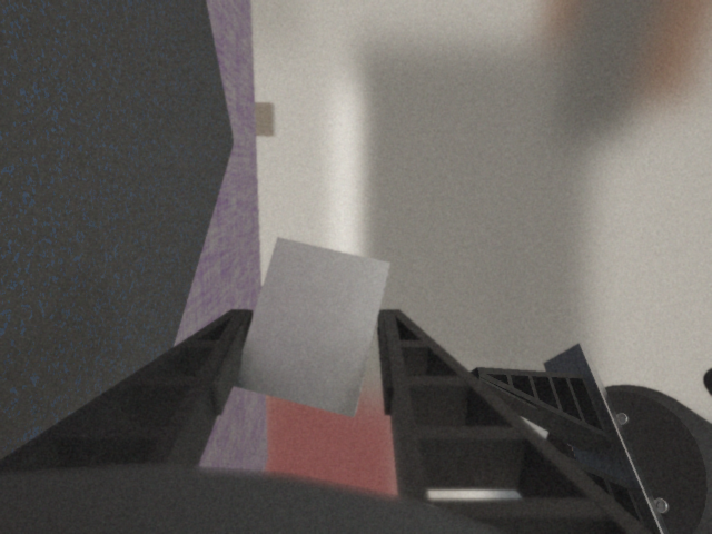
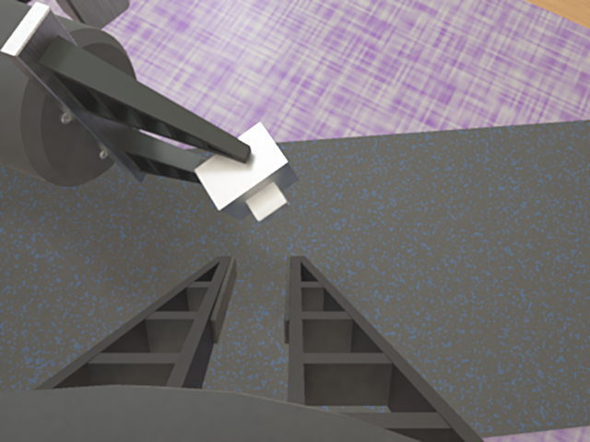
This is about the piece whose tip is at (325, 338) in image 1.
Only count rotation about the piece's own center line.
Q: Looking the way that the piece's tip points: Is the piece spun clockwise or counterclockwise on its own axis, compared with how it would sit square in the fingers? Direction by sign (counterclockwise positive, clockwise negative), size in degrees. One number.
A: -14
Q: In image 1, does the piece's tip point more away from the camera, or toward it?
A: Away
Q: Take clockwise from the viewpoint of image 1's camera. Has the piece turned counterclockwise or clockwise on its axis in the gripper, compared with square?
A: Clockwise
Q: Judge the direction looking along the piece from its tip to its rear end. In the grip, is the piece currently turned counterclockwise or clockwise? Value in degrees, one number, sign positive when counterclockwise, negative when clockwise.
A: 14
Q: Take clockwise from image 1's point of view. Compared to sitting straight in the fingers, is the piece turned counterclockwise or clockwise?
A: Clockwise
